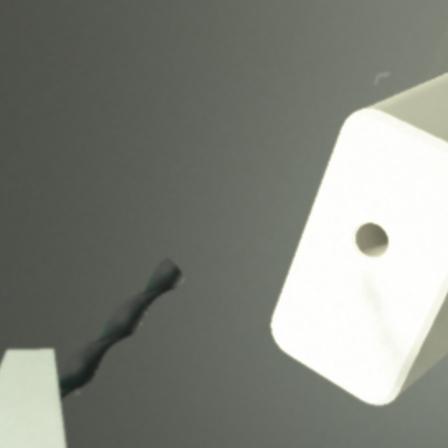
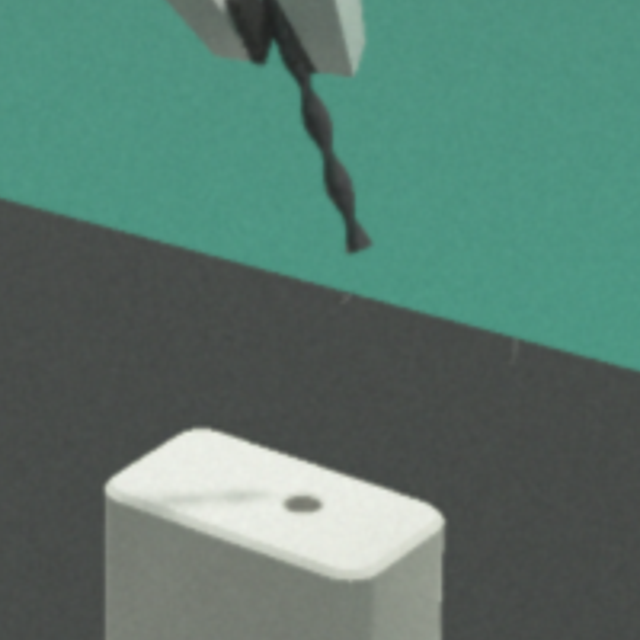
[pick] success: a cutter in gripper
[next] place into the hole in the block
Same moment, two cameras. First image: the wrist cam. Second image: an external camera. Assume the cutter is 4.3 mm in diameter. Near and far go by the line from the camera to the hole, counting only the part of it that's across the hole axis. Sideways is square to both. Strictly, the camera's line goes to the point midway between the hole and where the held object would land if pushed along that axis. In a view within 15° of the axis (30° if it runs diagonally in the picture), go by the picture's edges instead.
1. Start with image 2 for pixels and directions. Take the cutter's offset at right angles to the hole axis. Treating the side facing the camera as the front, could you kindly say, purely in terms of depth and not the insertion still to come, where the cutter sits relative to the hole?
Behind it
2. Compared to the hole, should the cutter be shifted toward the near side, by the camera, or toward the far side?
Toward the near side, 11 mm.
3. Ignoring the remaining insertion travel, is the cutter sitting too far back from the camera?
Yes.
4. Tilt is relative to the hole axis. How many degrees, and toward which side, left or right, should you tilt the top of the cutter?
19 degrees, right
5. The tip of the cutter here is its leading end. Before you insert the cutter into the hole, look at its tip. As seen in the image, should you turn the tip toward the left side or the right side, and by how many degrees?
The left side, 19 degrees
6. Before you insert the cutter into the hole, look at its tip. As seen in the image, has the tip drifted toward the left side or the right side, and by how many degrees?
The right side, 19 degrees
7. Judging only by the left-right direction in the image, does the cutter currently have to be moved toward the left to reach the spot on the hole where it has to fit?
Yes
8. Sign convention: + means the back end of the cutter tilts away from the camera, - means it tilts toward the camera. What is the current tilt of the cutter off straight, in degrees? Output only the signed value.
+7
